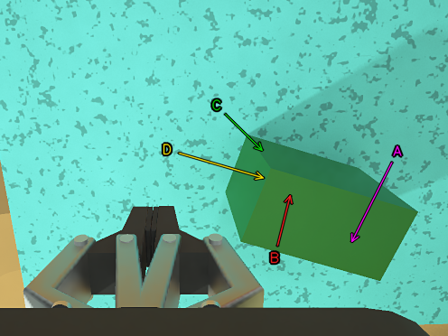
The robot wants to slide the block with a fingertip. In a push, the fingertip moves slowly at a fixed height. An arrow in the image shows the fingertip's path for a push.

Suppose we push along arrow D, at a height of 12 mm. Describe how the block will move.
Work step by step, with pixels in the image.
The push goes from (178, 153) to (263, 177).
In the image, it goes mostly right.
The center of mass is at (306, 200). Projected to the push's height, it's at (296, 187).
The push's line passes through the center of mass.
Pushing right, through the center of mass, slides it with almost no turn.
Answer: It slides along with almost no turn.
